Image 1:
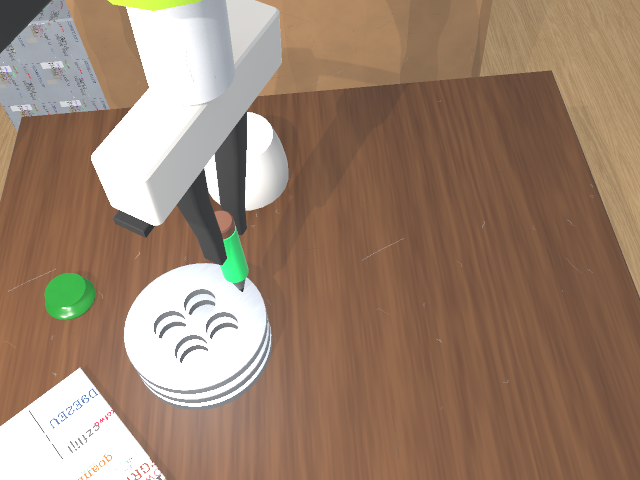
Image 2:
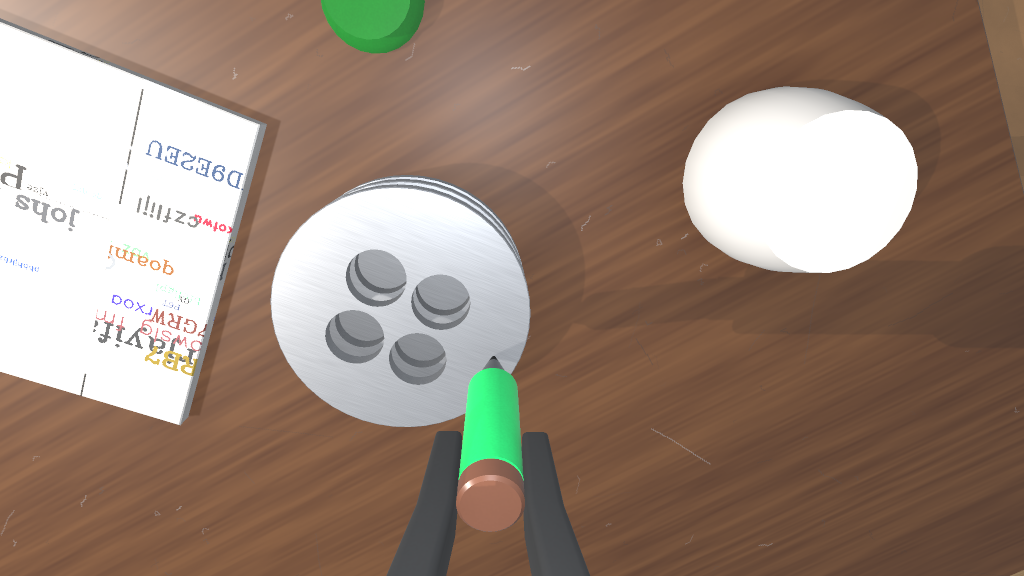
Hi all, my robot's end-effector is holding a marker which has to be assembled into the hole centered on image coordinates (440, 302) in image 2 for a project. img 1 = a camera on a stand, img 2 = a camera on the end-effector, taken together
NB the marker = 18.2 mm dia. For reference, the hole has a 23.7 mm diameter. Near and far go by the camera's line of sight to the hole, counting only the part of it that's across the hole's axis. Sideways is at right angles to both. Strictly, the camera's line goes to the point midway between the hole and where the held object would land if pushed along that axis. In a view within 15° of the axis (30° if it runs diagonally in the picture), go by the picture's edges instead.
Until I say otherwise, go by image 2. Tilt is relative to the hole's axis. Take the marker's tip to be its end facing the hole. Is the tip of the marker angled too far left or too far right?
Too far right
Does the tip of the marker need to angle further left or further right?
Further left
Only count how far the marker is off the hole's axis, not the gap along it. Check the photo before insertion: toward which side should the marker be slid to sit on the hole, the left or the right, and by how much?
The left, 22.8 mm
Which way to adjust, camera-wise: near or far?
Near.
